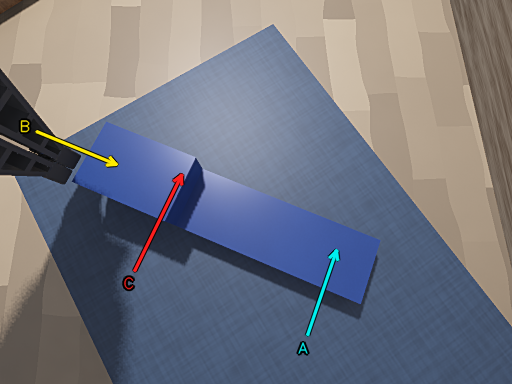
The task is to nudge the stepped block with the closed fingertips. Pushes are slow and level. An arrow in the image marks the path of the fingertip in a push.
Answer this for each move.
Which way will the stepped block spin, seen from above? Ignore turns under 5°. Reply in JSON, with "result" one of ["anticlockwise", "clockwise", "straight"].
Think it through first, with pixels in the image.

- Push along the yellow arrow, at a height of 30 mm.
Center of mass: [209, 205]
Path: [37, 131] to [116, 164]
Looking along the push, its line passes 1 mm right of the center of mass.
That leaves almost no lever to turn it.
Answer: {"result": "straight"}
